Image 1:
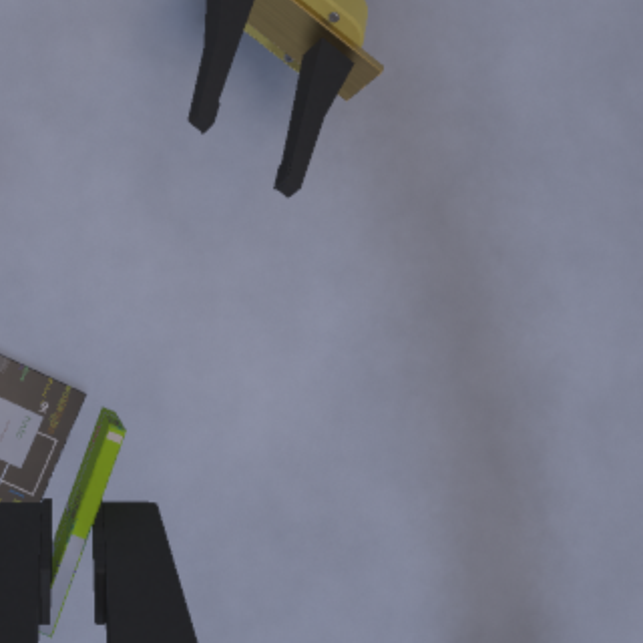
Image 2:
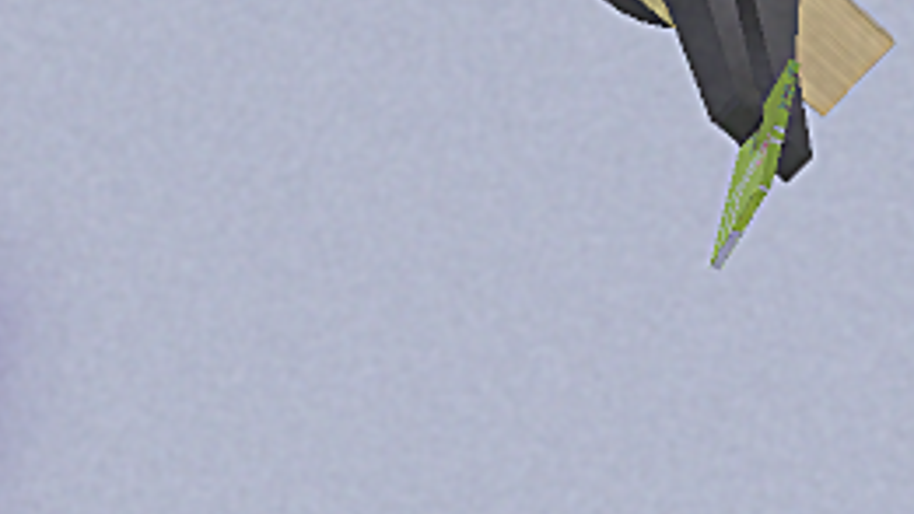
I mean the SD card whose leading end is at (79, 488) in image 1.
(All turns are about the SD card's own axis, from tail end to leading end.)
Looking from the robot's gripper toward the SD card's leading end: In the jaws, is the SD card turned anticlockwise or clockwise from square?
Clockwise
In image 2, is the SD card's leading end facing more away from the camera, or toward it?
Toward
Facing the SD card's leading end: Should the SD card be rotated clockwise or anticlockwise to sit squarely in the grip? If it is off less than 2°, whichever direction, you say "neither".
Clockwise
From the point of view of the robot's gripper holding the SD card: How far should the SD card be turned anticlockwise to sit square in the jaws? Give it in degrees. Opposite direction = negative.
21
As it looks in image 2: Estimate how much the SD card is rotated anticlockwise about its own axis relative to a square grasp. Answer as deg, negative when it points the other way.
21
